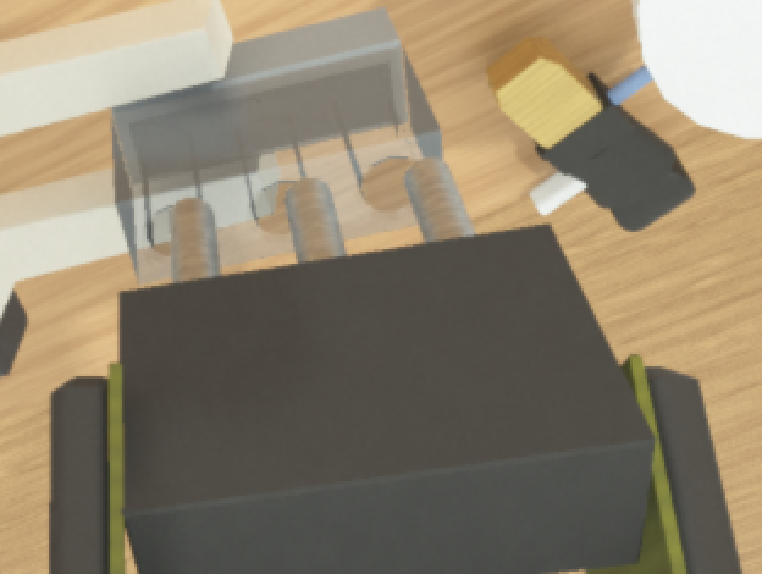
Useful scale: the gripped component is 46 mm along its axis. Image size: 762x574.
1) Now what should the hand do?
Turn the gripped component 3° counterclockwise, as seen from its back end. Move the gripped component 2.8 mm left and 6.2 mm away from the camera. Then slide it straight in.
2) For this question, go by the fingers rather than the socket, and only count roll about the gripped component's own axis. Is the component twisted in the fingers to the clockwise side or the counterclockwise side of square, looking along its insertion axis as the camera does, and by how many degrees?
the counterclockwise side, 10 degrees
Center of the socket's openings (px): (283, 212)
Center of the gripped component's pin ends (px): (308, 197)
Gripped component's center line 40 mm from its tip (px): (372, 478)
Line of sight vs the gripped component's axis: 33°
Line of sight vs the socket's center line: 34°
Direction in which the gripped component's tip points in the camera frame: [-0.01, -0.65, 0.76]
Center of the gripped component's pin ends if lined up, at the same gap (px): (293, 252)
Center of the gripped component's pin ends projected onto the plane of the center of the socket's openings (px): (297, 159)
